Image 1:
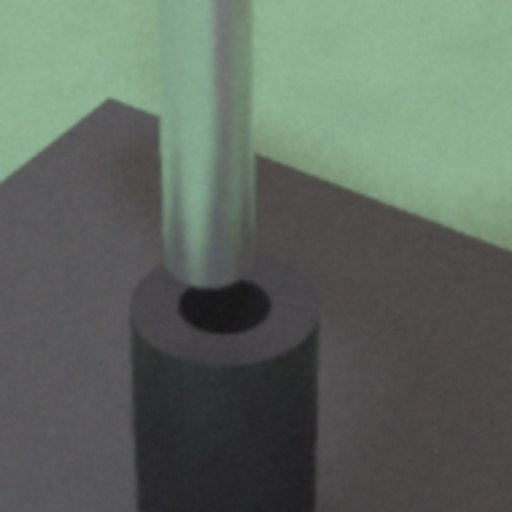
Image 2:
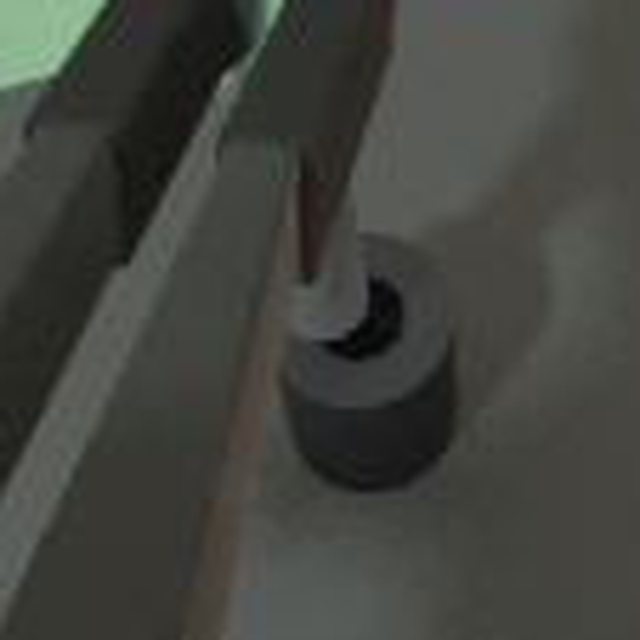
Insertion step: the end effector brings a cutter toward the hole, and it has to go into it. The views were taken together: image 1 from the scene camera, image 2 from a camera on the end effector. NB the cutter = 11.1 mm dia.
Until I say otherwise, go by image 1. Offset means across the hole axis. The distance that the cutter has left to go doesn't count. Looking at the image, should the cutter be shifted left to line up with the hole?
No
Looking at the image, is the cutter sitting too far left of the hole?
Yes
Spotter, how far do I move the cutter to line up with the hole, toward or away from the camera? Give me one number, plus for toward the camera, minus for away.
-3.6 mm
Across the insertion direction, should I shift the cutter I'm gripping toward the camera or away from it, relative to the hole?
I should shift it away from the camera.
